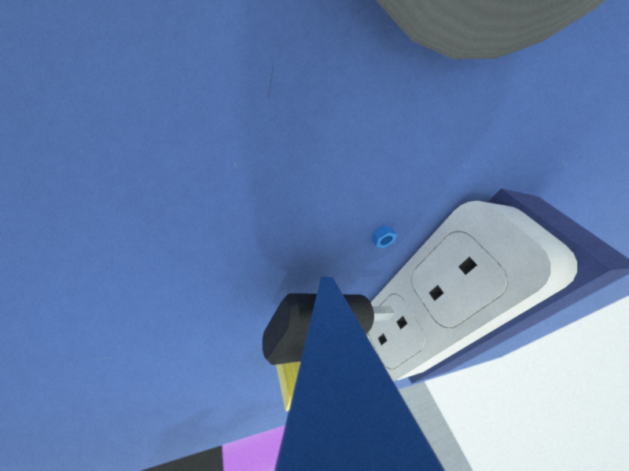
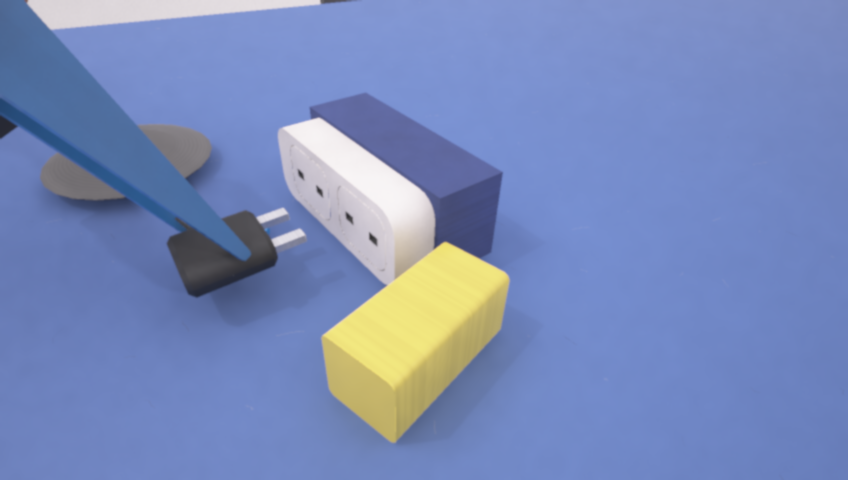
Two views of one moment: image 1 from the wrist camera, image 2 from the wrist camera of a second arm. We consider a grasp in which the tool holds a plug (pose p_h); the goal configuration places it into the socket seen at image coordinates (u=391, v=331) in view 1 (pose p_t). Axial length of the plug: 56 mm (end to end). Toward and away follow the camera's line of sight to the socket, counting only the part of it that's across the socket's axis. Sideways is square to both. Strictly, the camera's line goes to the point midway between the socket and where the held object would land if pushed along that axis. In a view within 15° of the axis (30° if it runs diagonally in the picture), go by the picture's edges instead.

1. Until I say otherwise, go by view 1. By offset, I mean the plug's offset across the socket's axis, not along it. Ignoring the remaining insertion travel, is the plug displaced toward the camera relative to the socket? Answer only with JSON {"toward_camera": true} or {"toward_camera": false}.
{"toward_camera": true}
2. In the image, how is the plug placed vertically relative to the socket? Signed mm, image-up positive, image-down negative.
+4.7 mm
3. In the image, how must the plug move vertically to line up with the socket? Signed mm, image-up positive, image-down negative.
-4.7 mm
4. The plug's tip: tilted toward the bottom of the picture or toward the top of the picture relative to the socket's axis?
Down
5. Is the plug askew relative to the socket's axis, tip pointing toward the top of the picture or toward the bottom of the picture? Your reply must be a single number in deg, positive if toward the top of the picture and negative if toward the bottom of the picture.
-5
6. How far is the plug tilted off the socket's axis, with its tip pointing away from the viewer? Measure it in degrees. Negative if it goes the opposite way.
3
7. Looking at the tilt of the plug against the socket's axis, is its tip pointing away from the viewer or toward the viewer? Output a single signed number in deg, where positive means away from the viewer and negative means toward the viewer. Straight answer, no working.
3
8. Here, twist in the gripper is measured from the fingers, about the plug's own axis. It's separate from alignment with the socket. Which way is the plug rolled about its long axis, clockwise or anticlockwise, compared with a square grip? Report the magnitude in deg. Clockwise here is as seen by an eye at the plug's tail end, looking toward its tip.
Clockwise, 30°
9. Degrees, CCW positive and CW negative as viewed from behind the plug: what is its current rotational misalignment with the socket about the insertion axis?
2°
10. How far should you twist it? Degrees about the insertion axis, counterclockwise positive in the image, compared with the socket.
-2
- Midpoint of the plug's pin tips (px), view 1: (377, 324)
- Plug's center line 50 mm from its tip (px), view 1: (288, 329)
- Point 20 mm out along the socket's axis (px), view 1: (366, 336)
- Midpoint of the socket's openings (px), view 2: (361, 228)
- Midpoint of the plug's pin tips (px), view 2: (295, 223)
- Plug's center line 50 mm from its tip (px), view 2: (191, 263)
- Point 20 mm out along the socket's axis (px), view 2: (325, 243)
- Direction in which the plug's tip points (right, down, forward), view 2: [0.83, -0.37, 0.42]
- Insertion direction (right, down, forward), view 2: [0.79, -0.36, 0.50]
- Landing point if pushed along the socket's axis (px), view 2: (340, 206)
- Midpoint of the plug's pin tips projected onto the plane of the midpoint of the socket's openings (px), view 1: (412, 318)
